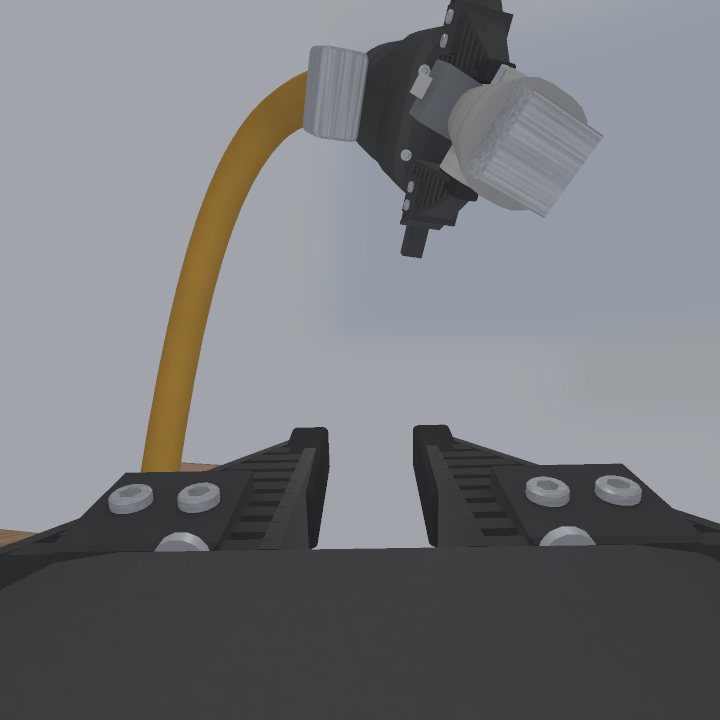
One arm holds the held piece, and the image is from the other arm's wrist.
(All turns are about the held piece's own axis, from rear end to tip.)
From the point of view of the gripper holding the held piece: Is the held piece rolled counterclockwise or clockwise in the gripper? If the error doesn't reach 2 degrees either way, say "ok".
counterclockwise

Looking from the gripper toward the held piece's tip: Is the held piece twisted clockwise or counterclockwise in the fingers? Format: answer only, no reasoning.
counterclockwise
